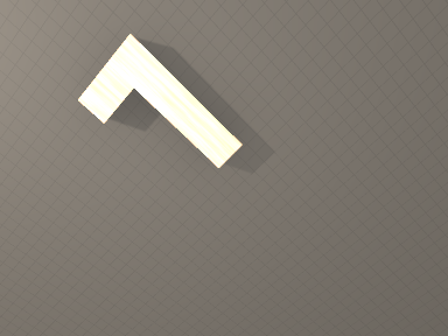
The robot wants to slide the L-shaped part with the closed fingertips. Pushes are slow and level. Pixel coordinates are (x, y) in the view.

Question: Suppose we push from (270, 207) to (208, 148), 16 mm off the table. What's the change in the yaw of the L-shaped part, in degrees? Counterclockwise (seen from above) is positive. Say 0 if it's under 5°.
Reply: 0
